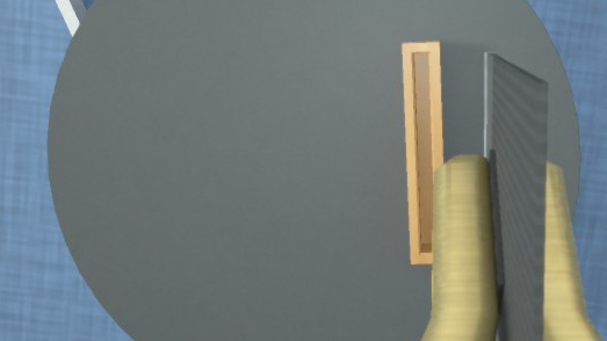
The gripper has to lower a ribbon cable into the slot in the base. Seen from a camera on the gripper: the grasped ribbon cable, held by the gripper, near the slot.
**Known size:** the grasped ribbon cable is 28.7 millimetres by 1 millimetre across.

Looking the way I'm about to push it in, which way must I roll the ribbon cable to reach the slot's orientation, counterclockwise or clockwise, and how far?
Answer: Counterclockwise, 2°.

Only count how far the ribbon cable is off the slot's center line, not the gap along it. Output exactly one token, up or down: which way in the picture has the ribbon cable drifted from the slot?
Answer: up

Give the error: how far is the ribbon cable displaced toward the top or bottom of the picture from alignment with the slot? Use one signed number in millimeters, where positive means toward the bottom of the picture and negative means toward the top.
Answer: -1.2 mm

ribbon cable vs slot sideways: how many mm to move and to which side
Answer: 8.5 mm, left
